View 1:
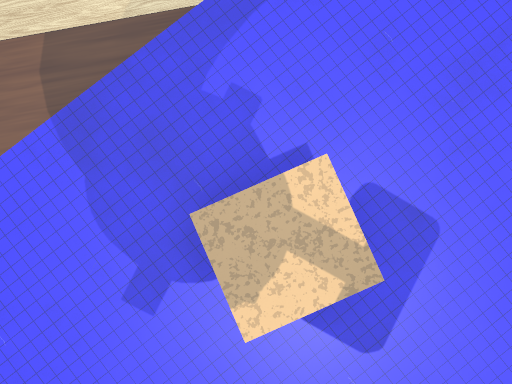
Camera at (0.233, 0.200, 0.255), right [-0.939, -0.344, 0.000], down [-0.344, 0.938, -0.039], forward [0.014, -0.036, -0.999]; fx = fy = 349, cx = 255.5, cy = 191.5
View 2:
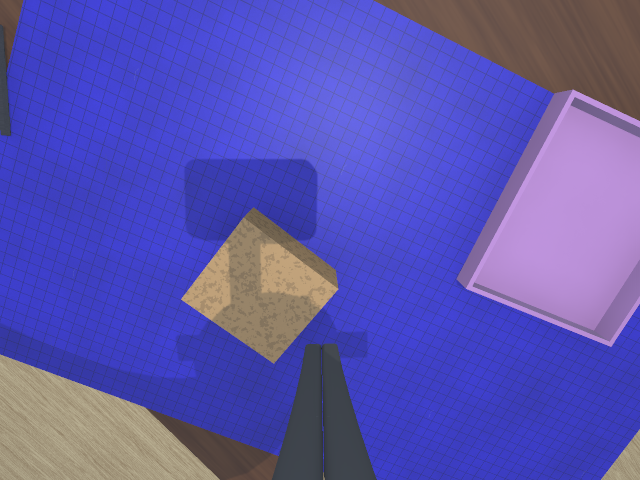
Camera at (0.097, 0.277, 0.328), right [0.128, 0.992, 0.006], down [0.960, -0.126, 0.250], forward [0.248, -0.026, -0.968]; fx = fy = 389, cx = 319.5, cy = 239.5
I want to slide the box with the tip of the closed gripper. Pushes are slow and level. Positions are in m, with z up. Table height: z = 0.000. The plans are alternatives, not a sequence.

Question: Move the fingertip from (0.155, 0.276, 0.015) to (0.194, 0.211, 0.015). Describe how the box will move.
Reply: It slides, and turns counterclockwise by about 25° (seen from above).

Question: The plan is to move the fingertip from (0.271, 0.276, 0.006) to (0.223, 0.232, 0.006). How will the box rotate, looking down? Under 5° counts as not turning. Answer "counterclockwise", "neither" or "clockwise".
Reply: neither

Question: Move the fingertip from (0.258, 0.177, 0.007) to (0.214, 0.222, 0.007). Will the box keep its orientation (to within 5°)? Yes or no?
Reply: No

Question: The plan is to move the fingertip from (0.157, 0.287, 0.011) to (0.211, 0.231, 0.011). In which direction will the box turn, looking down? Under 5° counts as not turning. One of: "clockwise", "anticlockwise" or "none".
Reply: clockwise

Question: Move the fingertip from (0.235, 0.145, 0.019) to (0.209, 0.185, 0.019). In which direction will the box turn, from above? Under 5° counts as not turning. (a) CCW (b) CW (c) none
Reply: b
